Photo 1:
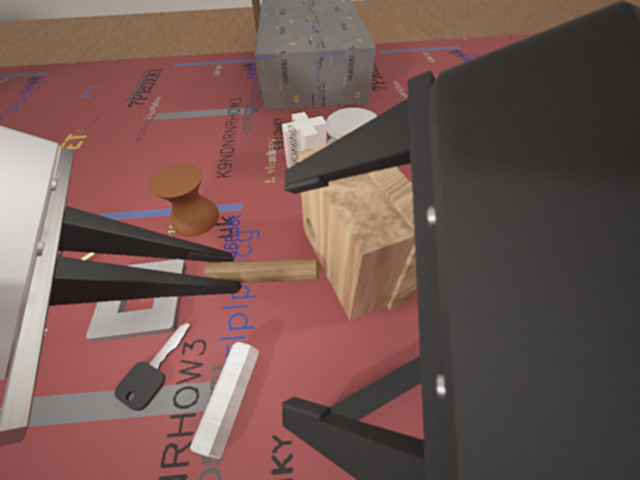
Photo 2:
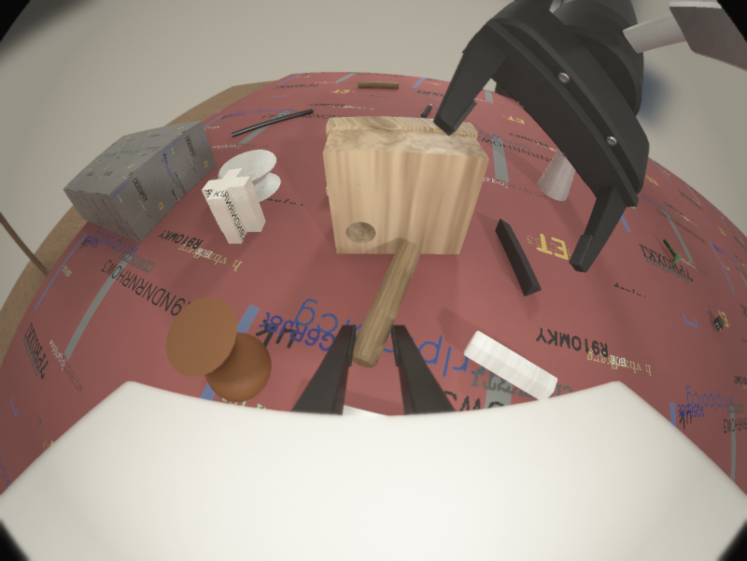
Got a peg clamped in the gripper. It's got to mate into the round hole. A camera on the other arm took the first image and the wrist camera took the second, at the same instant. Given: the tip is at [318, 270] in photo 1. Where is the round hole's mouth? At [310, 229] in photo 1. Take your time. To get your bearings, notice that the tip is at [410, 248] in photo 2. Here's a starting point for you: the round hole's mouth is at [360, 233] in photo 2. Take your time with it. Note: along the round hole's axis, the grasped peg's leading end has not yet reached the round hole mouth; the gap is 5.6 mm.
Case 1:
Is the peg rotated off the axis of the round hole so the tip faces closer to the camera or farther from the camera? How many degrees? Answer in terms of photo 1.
Closer, 13°
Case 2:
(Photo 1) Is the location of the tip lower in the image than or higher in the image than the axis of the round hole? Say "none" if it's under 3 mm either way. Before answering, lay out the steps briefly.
Tip at [318, 270], round hole at [310, 229]
Gap along the axis ≈ 5.6 mm
Pushed straight in, it lands at [327, 266]
Its miss has a component of 40.5 px down in the image
Scale that way ≈ 1.65 px/mm
Offset = 40.5 / 1.65 = 24.5 mm
Answer: Lower
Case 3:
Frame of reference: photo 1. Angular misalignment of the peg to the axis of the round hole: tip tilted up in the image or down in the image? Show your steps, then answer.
Tip at [318, 270]
50 mm back along its center line: [233, 272]
If it were straight, that would be at [234, 300]
The difference has a component of 26.0 px up in the image
At about 1.76 px/mm, that's 26.0 / 1.76 = 14.8 mm
Its back end leans asin(14.8 / 50) = 17° that way, so its tip points down in the image
Answer: Down
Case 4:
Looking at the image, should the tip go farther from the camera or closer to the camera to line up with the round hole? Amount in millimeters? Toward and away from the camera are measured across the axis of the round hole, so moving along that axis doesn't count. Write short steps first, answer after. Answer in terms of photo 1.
Photo 1: tip at [318, 270], round hole at [310, 229]
Photo 2: tip at [410, 248], round hole at [360, 233]
Let g be the gap along the axis, d the offset away from photo 1's camera, and s the offset downward in photo 1
s ≈ 24.5 mm
In photo 1 it looks 2.9 mm out along the axis: 0.98 g + 0.22 d - 0.02 s = 2.9
In photo 2 it looks 26.2 mm across the axis (right is positive): -0.51 d + 0.86 s = 26.2
Solving: g = 5.7 mm, d = -10.1 mm
Answer: Farther, 10.1 mm
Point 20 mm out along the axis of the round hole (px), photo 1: [280, 239]
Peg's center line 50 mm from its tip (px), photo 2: [375, 329]
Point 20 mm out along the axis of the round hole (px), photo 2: [359, 262]
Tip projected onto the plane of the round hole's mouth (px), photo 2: [409, 240]
